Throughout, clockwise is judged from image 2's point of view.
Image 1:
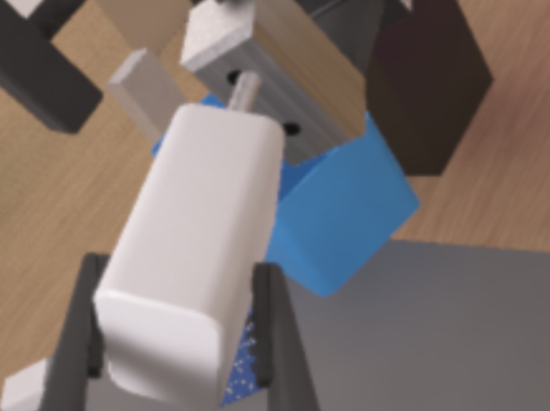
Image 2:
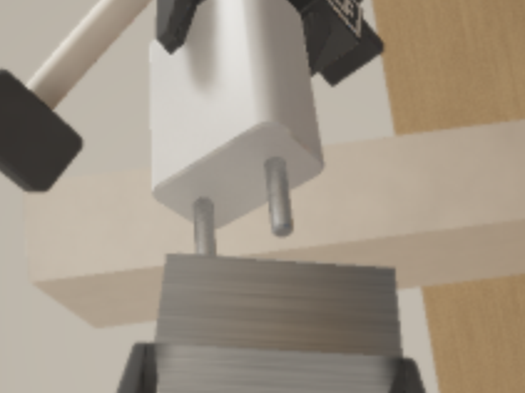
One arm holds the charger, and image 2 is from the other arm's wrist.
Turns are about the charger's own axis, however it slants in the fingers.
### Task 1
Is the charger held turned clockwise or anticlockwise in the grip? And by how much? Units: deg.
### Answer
6° clockwise
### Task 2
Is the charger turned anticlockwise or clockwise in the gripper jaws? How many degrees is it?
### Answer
6° clockwise
